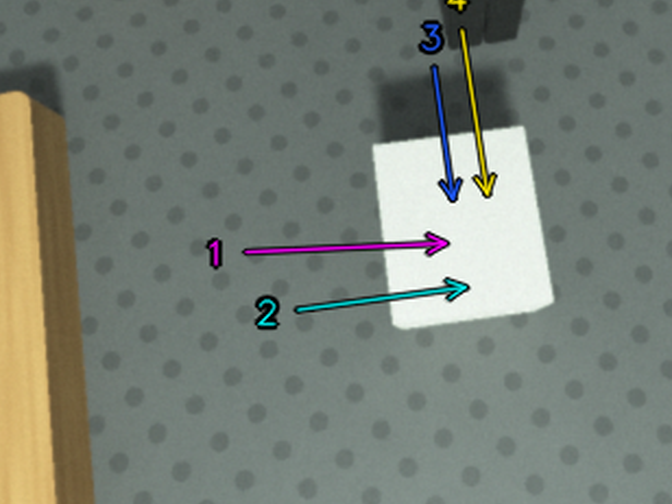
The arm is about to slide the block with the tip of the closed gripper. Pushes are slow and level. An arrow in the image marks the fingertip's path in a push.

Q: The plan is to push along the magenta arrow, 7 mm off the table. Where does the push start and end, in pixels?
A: From [245, 252] to [445, 243]

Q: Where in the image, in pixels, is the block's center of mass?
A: [459, 233]

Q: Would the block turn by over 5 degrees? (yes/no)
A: no
